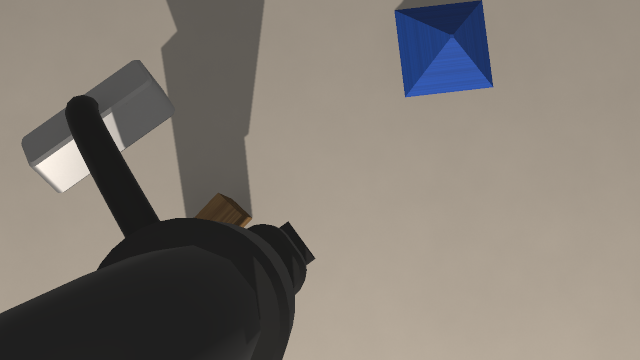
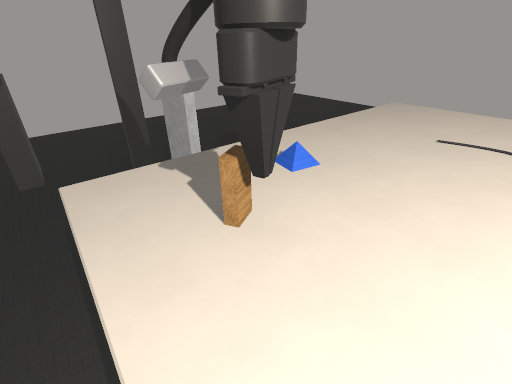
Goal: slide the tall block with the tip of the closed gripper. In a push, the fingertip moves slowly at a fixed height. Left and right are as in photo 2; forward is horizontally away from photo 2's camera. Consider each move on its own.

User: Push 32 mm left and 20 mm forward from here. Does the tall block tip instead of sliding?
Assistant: Yes.

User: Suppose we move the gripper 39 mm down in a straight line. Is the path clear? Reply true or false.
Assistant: true

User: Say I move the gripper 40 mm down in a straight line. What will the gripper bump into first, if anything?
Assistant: Nothing
